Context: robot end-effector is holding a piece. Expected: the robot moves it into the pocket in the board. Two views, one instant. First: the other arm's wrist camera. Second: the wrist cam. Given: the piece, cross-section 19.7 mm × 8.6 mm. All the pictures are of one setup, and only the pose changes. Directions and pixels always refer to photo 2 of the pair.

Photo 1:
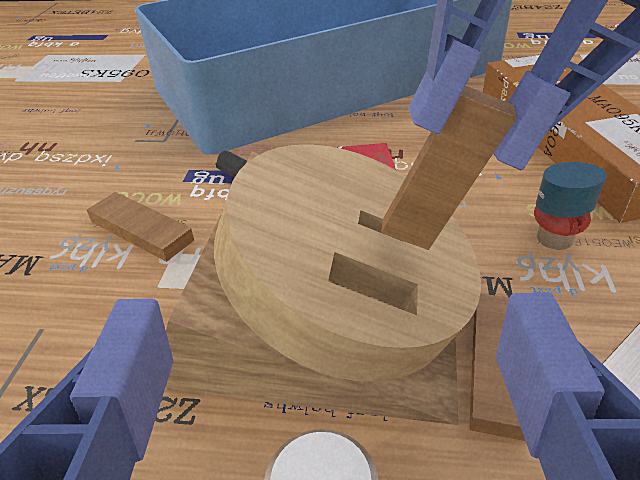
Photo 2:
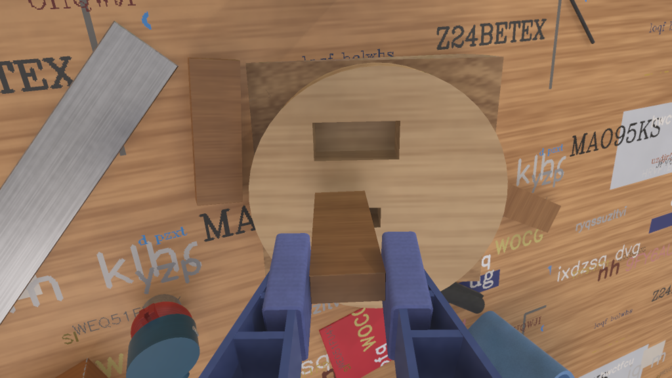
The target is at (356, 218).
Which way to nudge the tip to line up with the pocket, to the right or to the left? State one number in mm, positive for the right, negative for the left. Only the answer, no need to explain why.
7
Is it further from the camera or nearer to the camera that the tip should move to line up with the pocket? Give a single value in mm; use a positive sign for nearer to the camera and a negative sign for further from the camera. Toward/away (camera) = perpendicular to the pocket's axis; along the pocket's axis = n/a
-11
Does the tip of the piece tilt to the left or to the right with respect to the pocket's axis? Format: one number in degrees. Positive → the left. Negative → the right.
1.8
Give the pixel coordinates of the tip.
(340, 201)
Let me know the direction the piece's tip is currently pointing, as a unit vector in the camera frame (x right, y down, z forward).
[-0.02, -0.34, 0.94]

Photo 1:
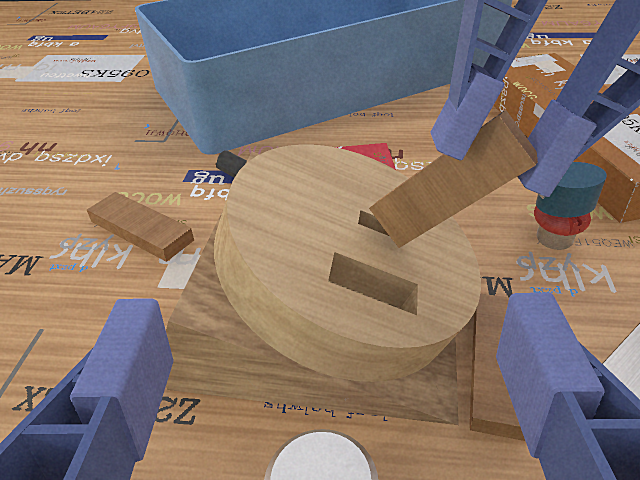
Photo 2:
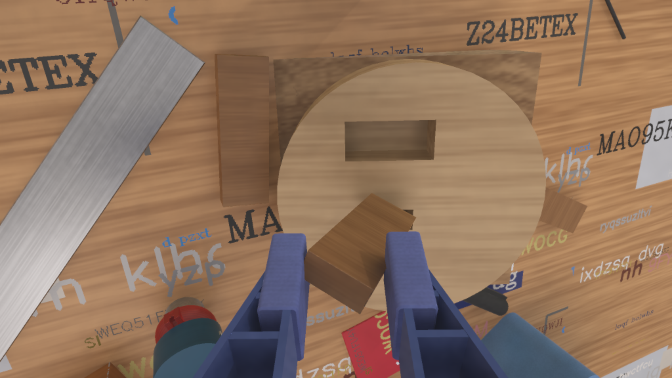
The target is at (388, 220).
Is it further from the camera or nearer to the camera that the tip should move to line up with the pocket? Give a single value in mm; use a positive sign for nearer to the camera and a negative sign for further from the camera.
-6
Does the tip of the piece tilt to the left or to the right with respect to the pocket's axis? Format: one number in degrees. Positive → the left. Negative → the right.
-17.5
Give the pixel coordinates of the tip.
(389, 213)
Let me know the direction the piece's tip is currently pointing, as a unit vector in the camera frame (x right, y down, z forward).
[0.35, -0.24, 0.91]

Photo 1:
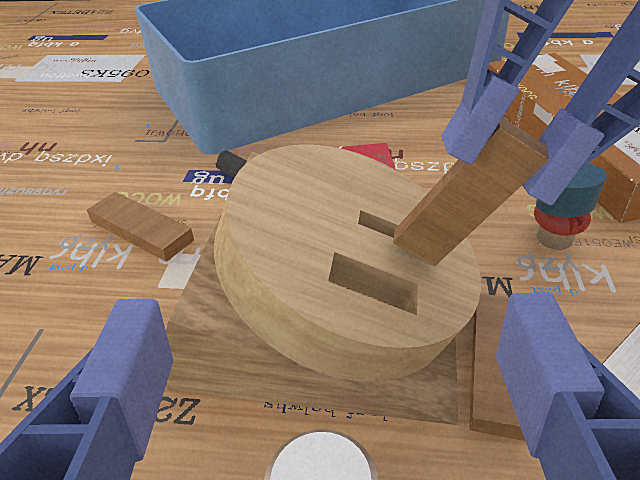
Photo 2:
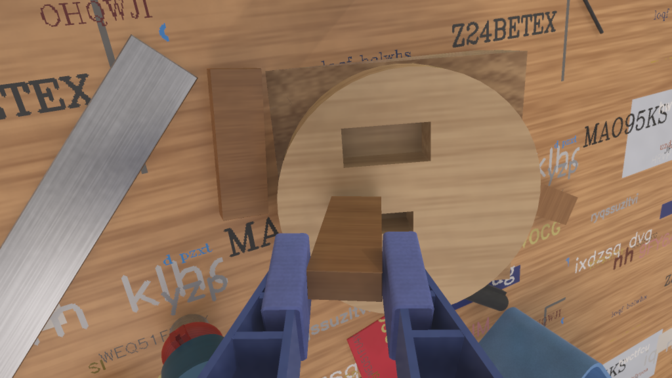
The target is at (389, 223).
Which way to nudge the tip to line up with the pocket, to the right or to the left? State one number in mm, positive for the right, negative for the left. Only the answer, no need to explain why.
11
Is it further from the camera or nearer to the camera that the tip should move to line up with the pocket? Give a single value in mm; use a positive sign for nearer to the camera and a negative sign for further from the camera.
-13
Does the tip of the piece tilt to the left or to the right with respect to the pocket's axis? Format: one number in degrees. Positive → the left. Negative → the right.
-6.8
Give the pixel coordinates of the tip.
(356, 206)
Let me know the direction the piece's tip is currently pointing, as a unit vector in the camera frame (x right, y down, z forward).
[0.10, -0.30, 0.95]
